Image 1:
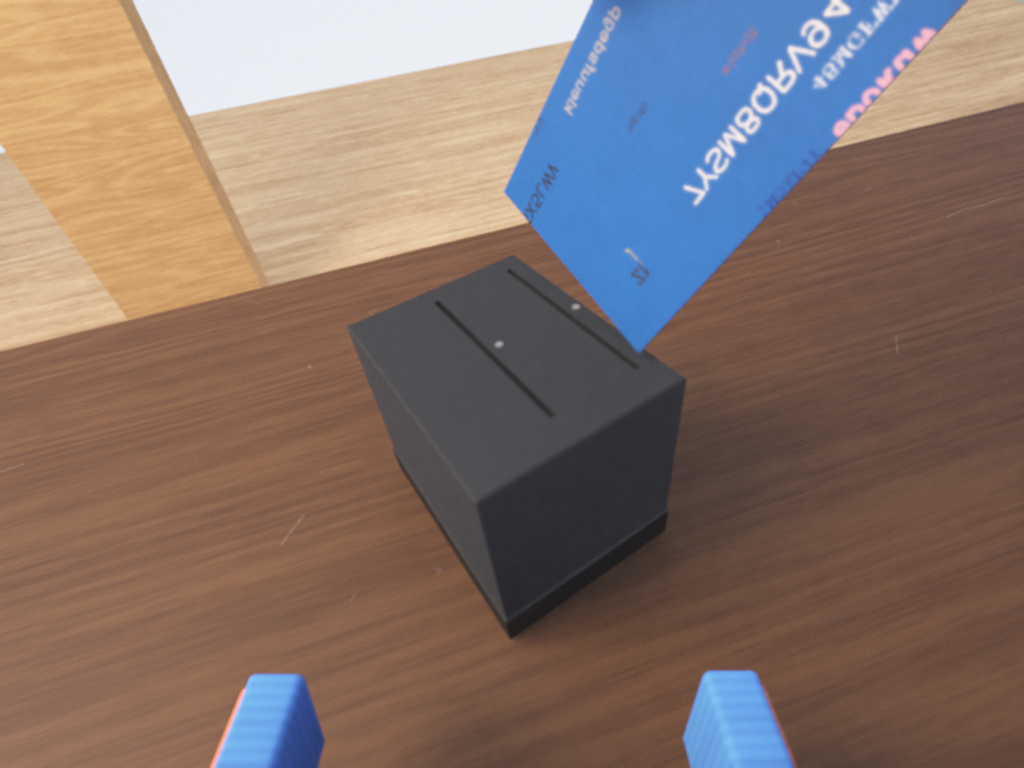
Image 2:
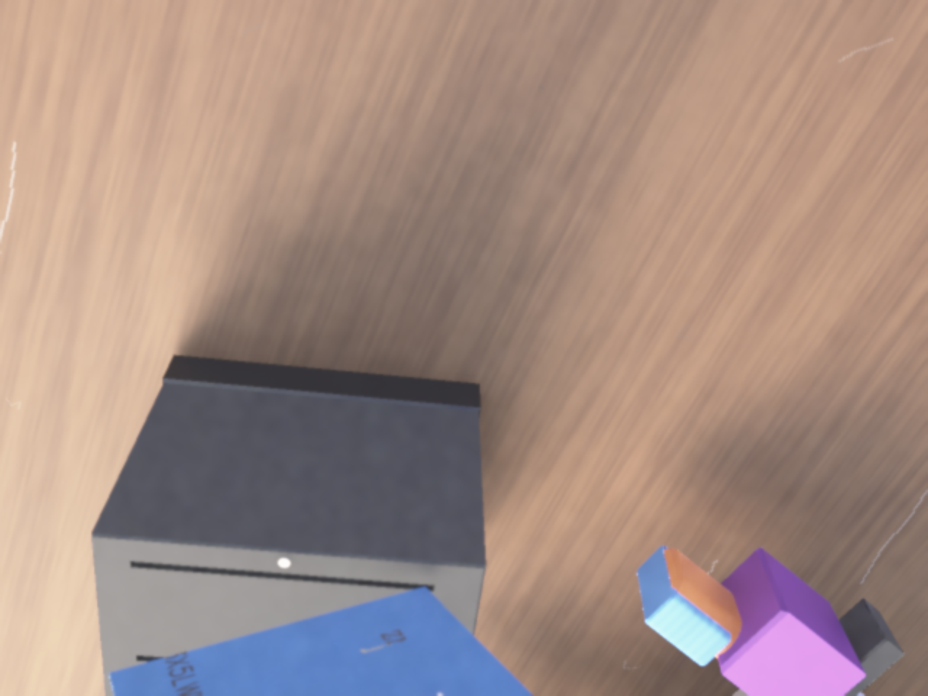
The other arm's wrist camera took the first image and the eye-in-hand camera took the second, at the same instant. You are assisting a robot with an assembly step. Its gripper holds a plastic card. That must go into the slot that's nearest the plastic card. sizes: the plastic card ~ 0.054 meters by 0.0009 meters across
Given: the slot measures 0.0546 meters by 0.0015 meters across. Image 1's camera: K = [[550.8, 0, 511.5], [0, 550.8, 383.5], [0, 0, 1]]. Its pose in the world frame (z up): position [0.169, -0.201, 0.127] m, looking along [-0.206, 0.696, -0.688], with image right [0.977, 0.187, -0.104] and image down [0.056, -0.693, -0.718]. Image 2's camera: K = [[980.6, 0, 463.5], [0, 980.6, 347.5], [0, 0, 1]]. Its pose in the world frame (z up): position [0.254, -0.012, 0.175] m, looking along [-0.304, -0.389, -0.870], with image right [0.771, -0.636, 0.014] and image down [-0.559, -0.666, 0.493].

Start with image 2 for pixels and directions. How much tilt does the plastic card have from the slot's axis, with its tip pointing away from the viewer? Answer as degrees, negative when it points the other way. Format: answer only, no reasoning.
23

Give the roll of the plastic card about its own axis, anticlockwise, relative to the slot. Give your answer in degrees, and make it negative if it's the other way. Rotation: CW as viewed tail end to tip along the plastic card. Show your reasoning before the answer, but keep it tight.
Across its tip, its midline runs from (118, 672) to (417, 590)
Matched to the slot, that would run from (117, 655) to (417, 605)
So it's rolled about 6° anticlockwise
Final answer: 6

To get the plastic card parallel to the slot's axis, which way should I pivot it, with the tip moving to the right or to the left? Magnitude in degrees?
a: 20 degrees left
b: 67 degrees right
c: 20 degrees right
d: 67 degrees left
c

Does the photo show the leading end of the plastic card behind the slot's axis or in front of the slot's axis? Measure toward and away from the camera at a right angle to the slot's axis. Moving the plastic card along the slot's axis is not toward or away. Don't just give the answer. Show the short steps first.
Image 2: tip at (277, 628), slot at (283, 576)
Image 1: tip at (568, 267), slot at (565, 313)
Let g be the gap along the axis, d the offset away from image 2's camera, and s the offset to the right in image 2
s ≈ 0.7 mm
In image 2 it looks 8.6 mm out along the axis: 0.69 g + 0.73 d = 8.6
In image 1 it looks 10.7 mm out along the axis: 0.8 g - 0.28 d - 0.53 s = 10.7
Solving: g = 13.5 mm, d = -1.0 mm
Final answer: in front

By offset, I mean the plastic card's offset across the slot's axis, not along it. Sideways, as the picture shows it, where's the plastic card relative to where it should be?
Too far right
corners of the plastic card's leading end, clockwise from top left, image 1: (506, 196), (509, 195), (636, 347), (634, 348)
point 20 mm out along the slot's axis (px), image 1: (561, 243)
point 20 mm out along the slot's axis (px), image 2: (266, 661)
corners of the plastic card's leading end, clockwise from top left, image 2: (118, 669), (417, 588), (417, 592), (118, 674)
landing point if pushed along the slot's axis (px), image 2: (288, 573)
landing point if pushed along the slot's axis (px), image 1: (569, 313)

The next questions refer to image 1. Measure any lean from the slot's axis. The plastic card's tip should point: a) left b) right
b

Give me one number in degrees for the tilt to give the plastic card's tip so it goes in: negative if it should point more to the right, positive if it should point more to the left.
-29°
